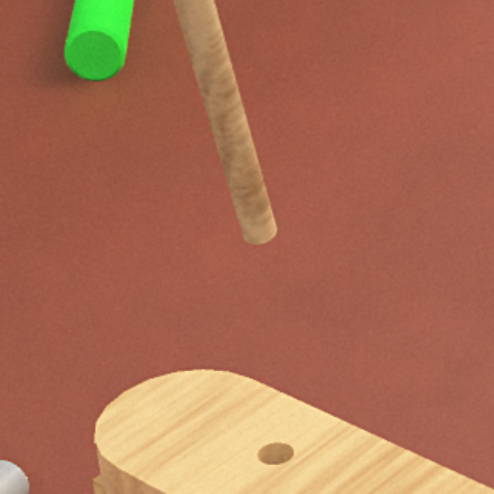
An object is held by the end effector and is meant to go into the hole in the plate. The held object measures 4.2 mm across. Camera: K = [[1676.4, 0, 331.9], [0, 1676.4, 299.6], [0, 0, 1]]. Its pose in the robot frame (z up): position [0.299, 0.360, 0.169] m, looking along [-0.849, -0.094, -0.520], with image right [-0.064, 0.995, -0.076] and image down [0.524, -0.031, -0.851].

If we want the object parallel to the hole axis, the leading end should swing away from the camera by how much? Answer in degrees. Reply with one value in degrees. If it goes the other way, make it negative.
-14
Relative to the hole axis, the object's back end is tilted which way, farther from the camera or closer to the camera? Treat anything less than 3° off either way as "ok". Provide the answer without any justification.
closer
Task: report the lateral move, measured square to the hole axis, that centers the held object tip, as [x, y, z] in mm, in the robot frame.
[1.2, -1.1, 0.0]
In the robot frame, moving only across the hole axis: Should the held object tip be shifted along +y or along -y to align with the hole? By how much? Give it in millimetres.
-y, 1 mm
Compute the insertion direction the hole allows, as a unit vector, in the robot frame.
[0.00, 0.00, -1.00]
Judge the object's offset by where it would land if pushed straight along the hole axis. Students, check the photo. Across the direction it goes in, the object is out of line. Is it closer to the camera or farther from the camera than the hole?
Farther
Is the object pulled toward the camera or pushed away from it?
pushed
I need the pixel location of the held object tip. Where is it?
(260, 233)
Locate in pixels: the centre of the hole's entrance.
(275, 453)
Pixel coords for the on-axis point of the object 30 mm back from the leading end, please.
(204, 39)
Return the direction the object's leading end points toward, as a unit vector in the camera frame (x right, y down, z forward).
[0.17, 0.69, 0.71]
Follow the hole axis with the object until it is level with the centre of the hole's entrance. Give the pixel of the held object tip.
(284, 448)
